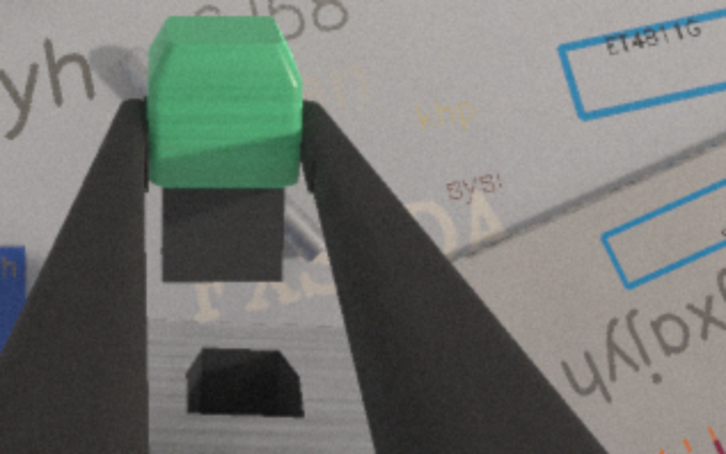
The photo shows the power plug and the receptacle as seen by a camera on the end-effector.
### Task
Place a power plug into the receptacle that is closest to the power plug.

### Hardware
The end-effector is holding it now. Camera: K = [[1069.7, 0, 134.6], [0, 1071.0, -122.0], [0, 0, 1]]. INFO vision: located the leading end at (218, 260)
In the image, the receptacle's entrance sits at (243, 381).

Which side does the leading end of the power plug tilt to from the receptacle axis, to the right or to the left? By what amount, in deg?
Right, 2.1°
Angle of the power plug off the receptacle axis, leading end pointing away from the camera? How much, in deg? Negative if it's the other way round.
-12.1
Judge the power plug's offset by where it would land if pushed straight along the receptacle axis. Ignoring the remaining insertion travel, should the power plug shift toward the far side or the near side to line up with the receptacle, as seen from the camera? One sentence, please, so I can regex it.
It should shift toward the near side.
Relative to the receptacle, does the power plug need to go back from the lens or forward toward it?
Forward toward the lens, 3.8 mm.
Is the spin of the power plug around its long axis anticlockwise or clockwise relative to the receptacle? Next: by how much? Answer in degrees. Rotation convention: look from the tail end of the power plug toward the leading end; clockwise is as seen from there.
Anticlockwise, 2.0°
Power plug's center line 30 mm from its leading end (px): (221, 88)
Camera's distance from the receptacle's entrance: 20.0 cm
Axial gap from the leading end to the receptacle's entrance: 22.3 mm
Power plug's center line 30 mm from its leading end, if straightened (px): (227, 109)
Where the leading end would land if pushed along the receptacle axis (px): (213, 359)
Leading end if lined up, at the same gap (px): (250, 281)
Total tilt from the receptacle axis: 12.3°
